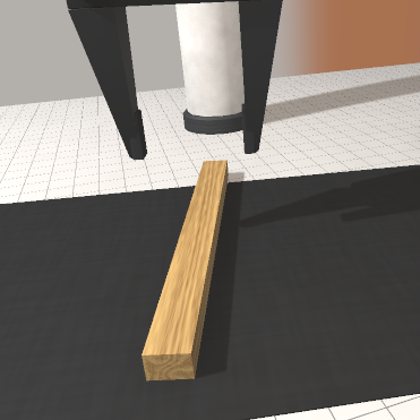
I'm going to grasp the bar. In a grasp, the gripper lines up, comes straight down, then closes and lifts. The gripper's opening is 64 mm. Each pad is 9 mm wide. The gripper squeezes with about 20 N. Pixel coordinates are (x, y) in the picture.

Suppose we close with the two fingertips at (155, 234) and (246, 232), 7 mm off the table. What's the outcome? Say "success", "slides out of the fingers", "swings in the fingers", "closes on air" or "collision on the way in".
success
